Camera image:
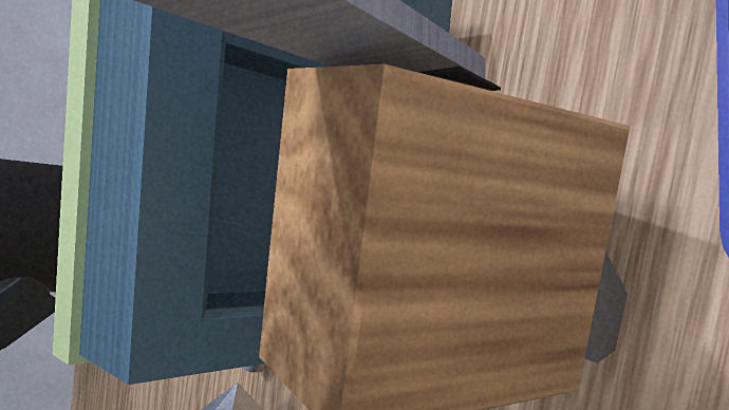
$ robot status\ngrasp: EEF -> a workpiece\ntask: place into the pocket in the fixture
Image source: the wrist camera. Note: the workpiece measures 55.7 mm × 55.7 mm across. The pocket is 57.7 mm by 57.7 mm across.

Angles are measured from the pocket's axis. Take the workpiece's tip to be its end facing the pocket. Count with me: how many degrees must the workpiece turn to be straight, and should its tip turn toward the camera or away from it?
13 degrees, toward the camera.
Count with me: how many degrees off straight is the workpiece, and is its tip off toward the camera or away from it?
13 degrees, away from the camera.
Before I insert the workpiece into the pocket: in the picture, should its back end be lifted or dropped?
Lifted
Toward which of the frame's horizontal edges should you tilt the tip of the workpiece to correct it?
Toward the bottom edge
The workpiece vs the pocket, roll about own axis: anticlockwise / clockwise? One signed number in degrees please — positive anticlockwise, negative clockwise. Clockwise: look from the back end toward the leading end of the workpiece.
2
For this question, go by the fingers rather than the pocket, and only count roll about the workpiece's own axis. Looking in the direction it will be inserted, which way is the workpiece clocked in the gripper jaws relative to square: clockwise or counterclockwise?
Clockwise
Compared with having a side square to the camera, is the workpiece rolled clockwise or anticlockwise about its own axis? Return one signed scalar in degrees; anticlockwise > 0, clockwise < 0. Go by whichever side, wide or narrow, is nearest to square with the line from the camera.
14
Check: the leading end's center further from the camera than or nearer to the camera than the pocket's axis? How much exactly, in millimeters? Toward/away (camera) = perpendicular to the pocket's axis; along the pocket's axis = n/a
Nearer, 2 mm
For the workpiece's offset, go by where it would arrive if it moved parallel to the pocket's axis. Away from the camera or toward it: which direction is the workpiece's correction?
Away from the camera.
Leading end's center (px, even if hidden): [394, 224]
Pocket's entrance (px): [328, 191]
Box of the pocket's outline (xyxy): [211, 42, 416, 311]
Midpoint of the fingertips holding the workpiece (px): [458, 241]
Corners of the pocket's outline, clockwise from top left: [230, 42], [416, 100], [398, 297], [211, 311]
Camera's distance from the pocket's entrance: 15.2 cm
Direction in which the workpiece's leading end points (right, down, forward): [-0.61, -0.22, 0.76]
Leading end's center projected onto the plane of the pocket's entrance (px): [318, 215]
